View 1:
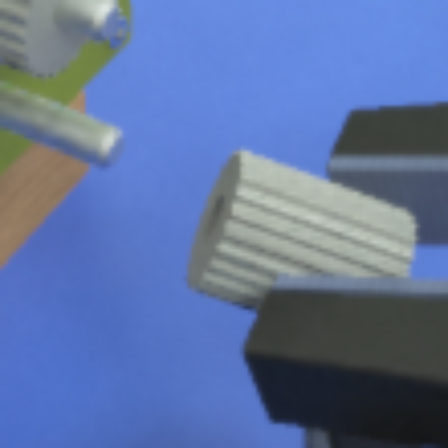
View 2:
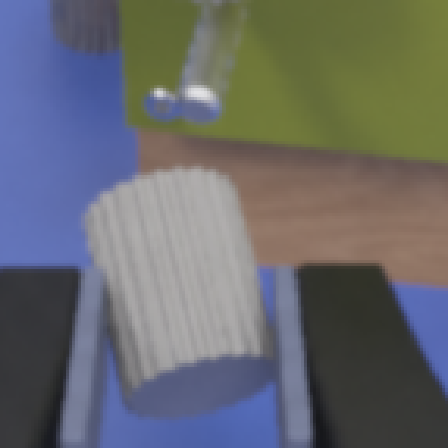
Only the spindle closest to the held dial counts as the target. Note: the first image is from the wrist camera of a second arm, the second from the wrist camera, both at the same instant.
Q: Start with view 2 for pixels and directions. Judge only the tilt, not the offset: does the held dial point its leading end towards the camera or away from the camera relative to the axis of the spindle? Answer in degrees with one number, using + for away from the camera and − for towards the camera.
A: -17
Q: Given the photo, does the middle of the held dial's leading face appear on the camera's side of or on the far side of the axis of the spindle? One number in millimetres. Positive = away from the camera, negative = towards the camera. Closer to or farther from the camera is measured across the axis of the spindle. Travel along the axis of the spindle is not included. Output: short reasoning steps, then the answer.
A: View 2: leading end at (159, 207), spindle at (196, 110)
View 1: leading end at (213, 218), spindle at (116, 151)
Let g be the gap along the axis, d the offset away from view 2's camera, and s the offset to the right in view 2
s ≈ -1.0 mm
In view 2 it looks 11.2 mm out along the axis: 0.65 g + 0.76 d = 11.2
In view 1 it looks 13.1 mm out along the axis: 0.91 g + 0.24 d + 0.33 s = 13.1
Solving: g = 14.0 mm, d = 2.7 mm
So: 2.7
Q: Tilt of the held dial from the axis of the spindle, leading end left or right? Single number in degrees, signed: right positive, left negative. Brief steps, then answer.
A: Leading end at (159, 207)
20 mm back along its center line: (200, 375)
If it were straight, that would be at (121, 340)
The difference has a component of 87.1 px right
At about 9.78 px/mm, that's 87.1 / 9.78 = 8.9 mm
Its rear end leans asin(8.9 / 20) = 26° that way, so its leading end points left
So: -26
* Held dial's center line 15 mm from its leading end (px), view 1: (334, 262)
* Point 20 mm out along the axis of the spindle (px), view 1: (267, 214)
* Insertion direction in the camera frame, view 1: [-0.85, -0.40, 0.35]
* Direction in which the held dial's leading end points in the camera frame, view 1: [-0.93, -0.31, -0.17]
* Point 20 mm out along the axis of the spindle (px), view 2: (163, 230)
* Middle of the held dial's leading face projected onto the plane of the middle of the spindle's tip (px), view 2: (182, 125)
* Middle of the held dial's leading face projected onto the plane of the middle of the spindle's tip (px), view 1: (109, 174)
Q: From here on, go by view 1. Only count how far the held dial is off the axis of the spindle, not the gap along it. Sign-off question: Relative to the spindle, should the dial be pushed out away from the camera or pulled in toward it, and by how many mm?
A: In toward the camera, 0.8 mm
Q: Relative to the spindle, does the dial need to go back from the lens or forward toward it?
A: Forward toward the lens, 0.8 mm.
